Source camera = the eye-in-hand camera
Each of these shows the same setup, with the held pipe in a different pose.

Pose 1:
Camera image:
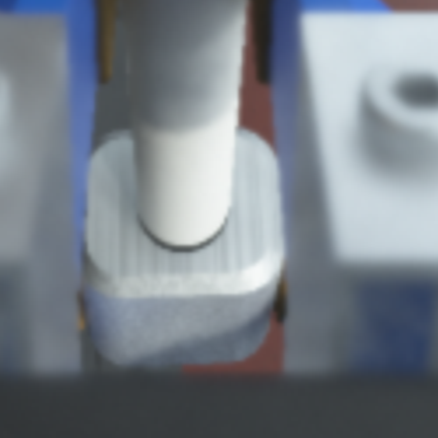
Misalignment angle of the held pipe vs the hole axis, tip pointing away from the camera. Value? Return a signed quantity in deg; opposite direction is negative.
0
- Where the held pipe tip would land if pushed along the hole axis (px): (183, 204)
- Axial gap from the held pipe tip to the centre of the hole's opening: 2 mm

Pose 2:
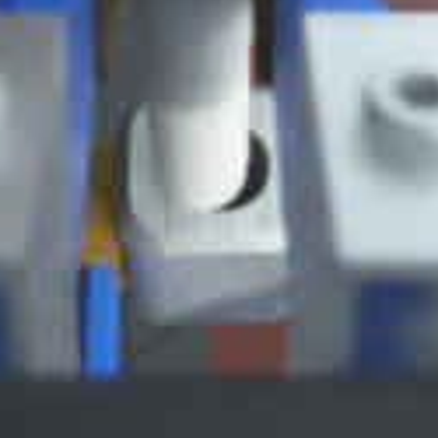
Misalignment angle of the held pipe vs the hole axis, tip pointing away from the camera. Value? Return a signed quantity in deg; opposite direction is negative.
3
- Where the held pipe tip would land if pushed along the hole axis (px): (200, 167)
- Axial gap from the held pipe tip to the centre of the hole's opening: 1 mm

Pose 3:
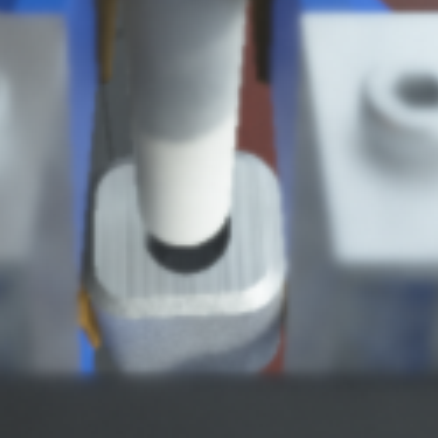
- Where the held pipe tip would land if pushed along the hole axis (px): (186, 227)
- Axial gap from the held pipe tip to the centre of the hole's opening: 10 mm

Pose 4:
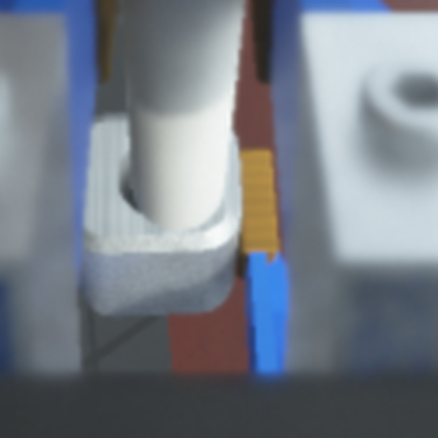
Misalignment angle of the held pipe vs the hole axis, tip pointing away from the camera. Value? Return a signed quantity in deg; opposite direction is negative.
1
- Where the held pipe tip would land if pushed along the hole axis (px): (178, 254)
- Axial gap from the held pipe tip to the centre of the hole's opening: 27 mm

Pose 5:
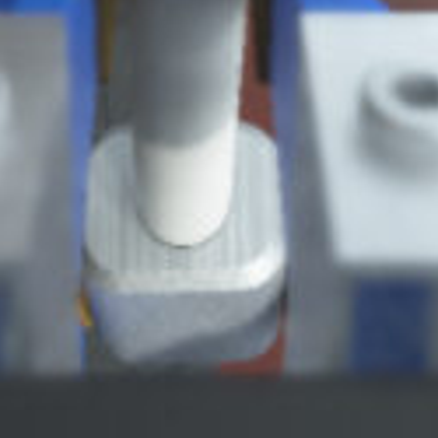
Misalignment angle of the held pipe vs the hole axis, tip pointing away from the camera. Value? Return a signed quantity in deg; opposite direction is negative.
1
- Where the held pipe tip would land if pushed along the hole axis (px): (183, 199)
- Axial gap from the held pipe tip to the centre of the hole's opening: 0 mm

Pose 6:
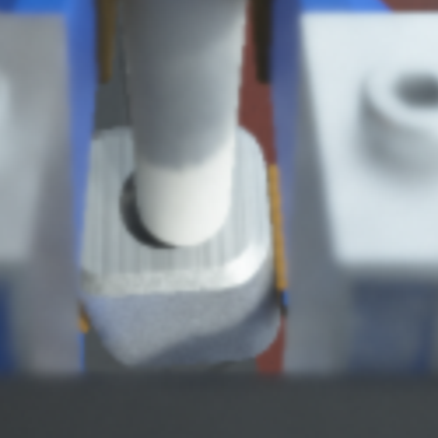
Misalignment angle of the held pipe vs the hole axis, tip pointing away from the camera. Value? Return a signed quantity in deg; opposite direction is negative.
2
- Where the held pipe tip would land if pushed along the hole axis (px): (183, 200)
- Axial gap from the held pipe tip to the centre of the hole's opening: 1 mm

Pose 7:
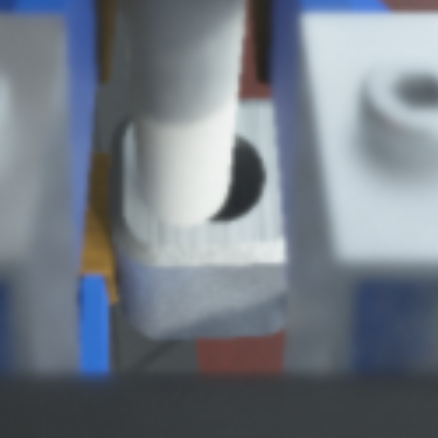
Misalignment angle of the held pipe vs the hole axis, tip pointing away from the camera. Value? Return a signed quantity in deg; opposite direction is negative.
2
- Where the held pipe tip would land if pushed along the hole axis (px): (183, 180)
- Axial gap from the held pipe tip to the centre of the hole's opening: 0 mm

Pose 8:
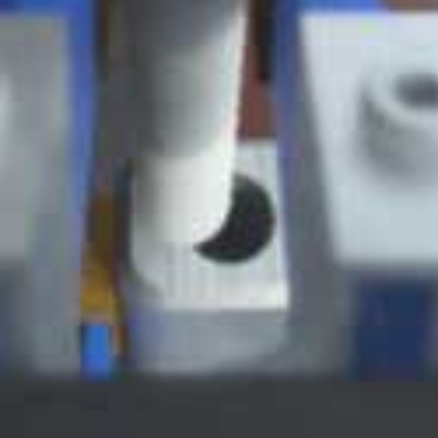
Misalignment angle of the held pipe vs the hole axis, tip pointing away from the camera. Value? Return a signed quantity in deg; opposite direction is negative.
4
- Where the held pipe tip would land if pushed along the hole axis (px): (182, 200)
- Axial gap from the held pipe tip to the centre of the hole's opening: 1 mm
